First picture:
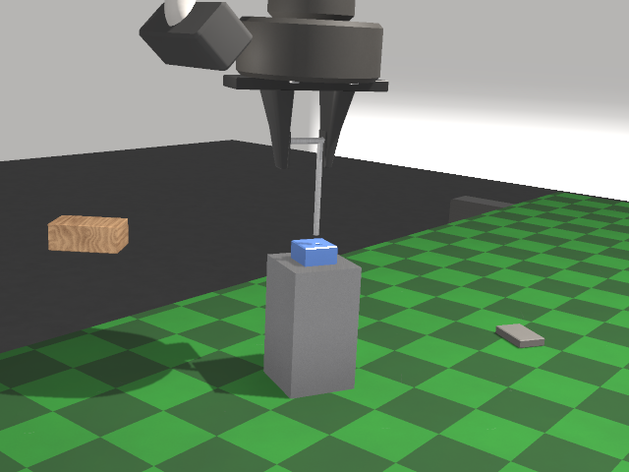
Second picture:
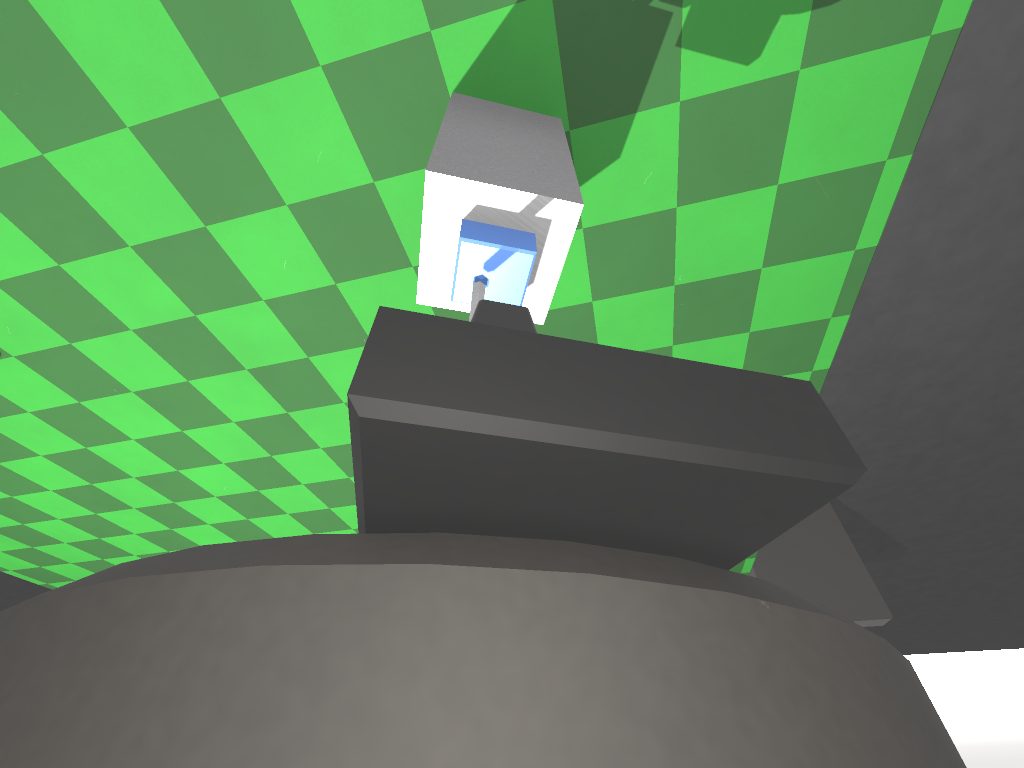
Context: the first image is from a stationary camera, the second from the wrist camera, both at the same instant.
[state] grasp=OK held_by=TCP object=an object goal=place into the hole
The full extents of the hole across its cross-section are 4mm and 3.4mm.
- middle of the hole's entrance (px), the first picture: (318, 243)
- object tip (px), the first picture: (316, 234)
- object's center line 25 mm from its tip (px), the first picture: (318, 191)
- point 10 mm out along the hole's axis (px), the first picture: (319, 226)
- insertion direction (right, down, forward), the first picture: [-0.04, 0.97, 0.24]
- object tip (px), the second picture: (478, 286)
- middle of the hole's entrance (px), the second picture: (481, 281)
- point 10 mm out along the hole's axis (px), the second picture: (479, 304)
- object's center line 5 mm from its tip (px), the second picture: (477, 297)
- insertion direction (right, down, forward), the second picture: [0.00, -0.72, 0.69]
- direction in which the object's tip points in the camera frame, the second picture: [0.00, -0.72, 0.69]
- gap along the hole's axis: 5.5 mm
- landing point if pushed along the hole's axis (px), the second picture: (479, 274)
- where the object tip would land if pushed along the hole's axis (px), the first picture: (315, 244)
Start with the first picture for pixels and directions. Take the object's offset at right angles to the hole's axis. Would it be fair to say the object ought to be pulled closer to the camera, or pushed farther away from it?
pushed
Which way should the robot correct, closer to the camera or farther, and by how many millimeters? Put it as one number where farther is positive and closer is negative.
+1.5 mm
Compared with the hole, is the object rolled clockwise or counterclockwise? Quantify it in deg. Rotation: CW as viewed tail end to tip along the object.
0°
